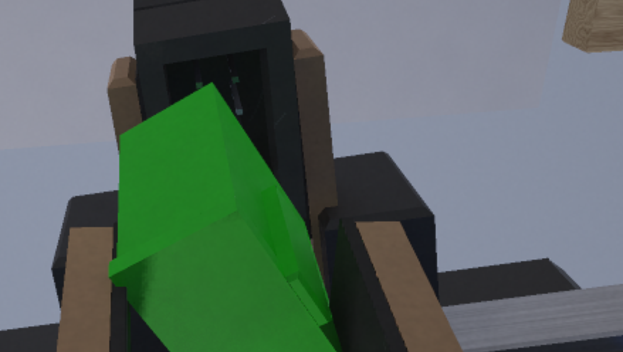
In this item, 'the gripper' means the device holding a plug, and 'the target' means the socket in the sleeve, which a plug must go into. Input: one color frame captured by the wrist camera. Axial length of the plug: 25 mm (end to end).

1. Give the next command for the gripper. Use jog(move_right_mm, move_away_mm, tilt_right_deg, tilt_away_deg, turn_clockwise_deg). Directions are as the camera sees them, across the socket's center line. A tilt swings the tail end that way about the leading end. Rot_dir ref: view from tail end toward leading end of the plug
jog(2.0, 1.3, 0, 0, 23)
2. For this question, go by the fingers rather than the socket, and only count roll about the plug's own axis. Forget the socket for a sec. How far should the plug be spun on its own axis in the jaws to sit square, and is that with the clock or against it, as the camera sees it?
32 degrees with the clock
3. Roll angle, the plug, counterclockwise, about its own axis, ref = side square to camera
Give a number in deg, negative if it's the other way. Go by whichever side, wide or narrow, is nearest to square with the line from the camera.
22
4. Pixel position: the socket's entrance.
(225, 136)
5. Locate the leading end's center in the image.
(214, 178)
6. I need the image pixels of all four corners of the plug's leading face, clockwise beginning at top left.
(120, 133), (211, 80), (303, 220), (216, 264)
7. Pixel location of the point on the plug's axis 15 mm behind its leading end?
(228, 263)
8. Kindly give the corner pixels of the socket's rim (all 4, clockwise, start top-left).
(162, 64), (266, 47), (281, 201), (187, 215)
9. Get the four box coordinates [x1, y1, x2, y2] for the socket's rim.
[162, 47, 281, 215]
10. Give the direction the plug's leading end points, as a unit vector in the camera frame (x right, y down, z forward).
[0.01, -0.50, 0.86]
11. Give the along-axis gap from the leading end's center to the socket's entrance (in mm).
11.0
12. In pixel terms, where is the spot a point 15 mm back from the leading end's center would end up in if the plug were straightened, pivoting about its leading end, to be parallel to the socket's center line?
(228, 263)
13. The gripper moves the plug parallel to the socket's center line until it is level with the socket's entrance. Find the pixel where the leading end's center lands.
(206, 129)
